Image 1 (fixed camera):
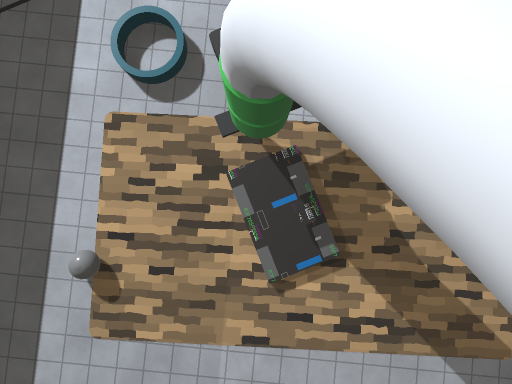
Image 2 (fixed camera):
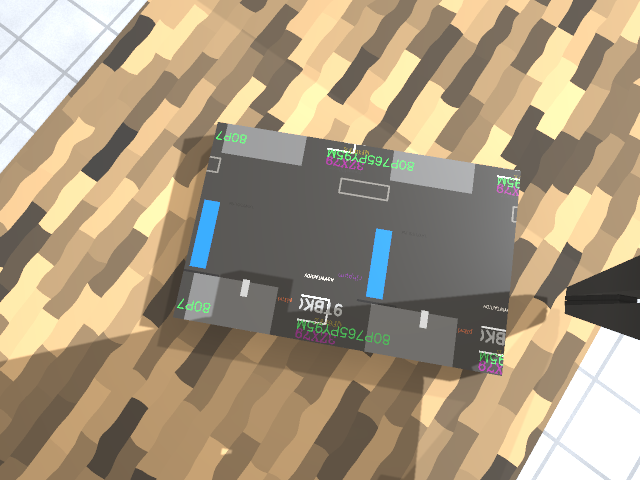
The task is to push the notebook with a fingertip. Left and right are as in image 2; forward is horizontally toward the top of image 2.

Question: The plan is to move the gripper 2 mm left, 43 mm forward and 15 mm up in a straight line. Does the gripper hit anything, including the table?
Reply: No
